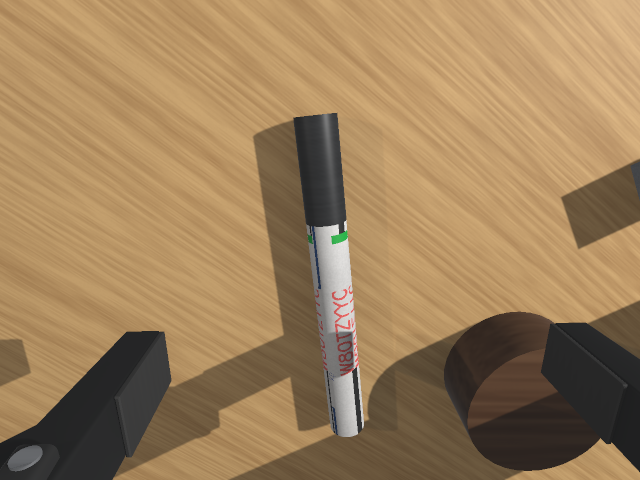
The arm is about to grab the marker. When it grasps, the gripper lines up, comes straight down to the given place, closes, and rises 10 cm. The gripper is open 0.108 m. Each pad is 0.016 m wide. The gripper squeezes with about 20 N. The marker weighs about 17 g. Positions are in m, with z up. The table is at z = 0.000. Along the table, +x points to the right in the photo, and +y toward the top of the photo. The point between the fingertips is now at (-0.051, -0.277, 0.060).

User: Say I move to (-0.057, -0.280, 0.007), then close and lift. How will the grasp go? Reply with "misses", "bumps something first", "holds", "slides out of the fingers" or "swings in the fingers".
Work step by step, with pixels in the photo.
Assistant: Open fingertips: (198, 286) and (454, 282)
Their height above the table: 0.007 m
Way in: clear.
The fingers overlap it by 0.009 m from their tips.
Width at the pads: 0.016 m
Once gripped, the pads press on it head-on.
Weight: about 17 g
Center of mass: (333, 289), 0.002 m horizontally from the middle of where it's gripped
The pads can hold that.
Answer: holds

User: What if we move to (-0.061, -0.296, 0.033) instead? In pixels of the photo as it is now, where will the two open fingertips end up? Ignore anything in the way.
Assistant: (171, 357) and (465, 351)

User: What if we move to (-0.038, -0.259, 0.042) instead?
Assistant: (224, 271) and (560, 266)

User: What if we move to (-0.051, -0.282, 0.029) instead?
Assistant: (199, 316) and (493, 310)

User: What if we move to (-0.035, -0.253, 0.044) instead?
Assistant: (230, 256) and (577, 250)
